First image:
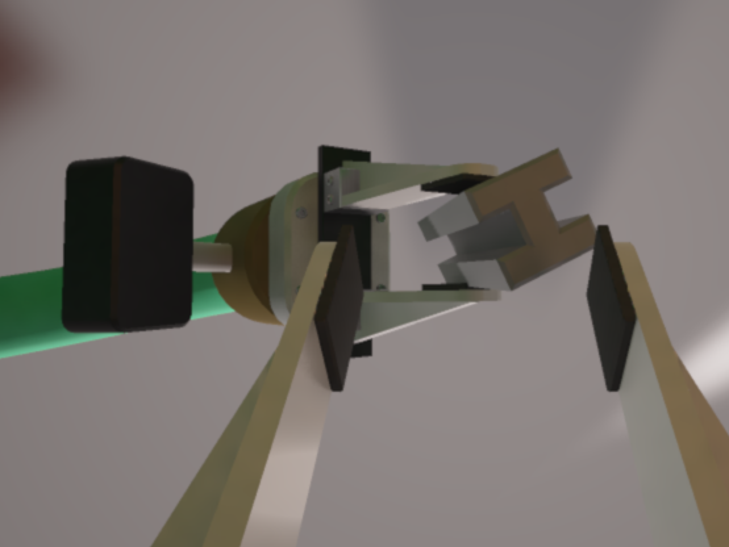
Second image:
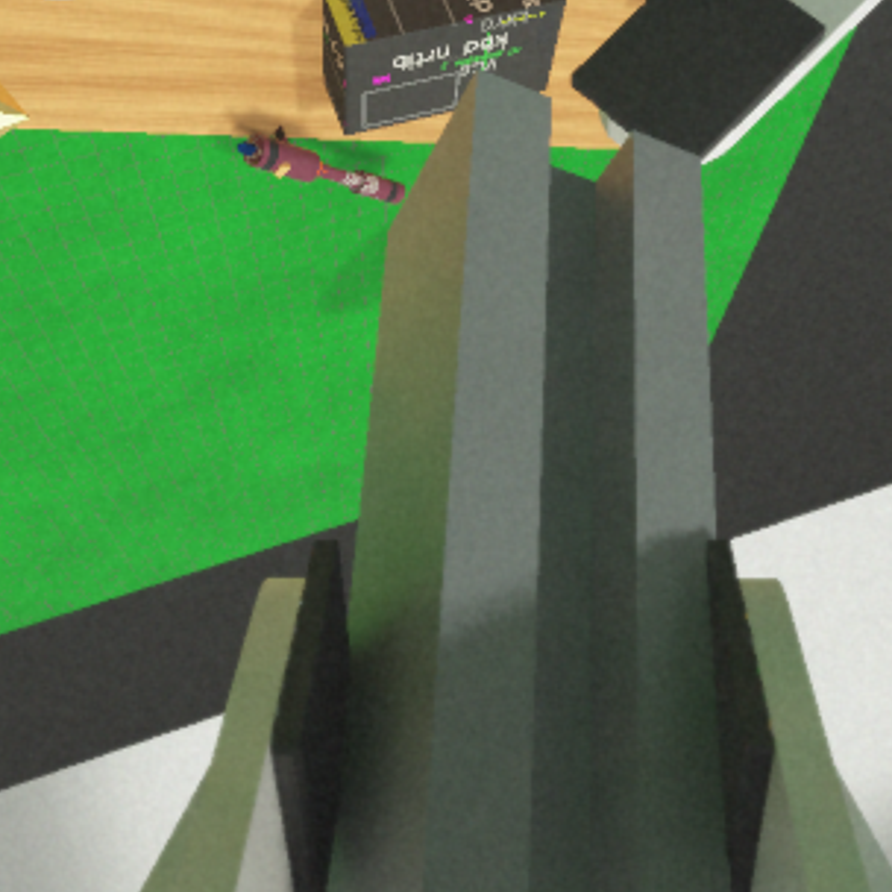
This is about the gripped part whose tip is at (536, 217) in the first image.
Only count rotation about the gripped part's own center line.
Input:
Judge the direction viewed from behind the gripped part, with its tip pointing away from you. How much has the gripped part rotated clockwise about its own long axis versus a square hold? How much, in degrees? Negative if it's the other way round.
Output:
25
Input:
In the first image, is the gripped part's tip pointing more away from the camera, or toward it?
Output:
Toward
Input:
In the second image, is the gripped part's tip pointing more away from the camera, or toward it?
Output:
Away
